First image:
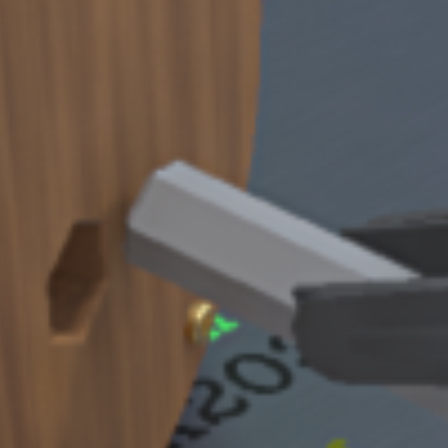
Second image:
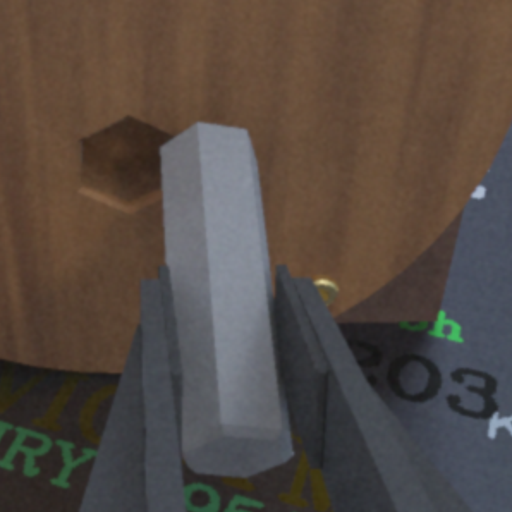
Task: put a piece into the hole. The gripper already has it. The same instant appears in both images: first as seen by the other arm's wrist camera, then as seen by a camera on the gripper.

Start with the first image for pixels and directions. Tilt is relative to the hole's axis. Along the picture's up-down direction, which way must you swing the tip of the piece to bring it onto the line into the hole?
Downward
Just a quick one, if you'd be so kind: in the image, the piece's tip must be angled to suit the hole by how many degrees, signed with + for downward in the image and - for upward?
+13°
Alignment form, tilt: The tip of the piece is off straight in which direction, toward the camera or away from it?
The tip is off straight by 9° toward the camera.
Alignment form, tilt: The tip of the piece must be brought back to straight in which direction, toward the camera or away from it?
The tip must be brought back 9° away from the camera.
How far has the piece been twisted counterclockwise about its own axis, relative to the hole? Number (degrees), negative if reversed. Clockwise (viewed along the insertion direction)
16
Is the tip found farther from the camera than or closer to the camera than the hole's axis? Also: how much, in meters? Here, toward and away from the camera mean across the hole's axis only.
0.0067 m farther
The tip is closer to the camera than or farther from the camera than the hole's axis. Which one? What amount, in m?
0.0067 m farther
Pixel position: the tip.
[145, 207]
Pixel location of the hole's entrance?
[79, 281]
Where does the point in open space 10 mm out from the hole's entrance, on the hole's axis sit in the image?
[146, 297]
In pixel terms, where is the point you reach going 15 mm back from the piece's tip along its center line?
[242, 254]
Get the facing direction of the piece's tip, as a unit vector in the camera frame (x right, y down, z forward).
[-0.86, -0.40, 0.31]
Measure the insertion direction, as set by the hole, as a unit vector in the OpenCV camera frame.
[-0.88, -0.17, 0.44]
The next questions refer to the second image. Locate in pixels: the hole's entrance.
[129, 166]
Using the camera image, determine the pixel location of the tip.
[208, 149]
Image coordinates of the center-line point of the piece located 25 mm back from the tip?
[220, 286]
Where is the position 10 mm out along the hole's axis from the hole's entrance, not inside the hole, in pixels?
[130, 203]
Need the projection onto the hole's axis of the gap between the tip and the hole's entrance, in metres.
0.0040
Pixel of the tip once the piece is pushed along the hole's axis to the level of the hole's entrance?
[206, 135]
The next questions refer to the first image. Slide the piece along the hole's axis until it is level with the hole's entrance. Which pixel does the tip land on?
[119, 201]
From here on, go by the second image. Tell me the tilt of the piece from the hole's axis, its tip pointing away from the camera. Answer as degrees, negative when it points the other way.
-15
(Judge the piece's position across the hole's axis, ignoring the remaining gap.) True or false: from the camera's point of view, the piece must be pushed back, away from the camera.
True
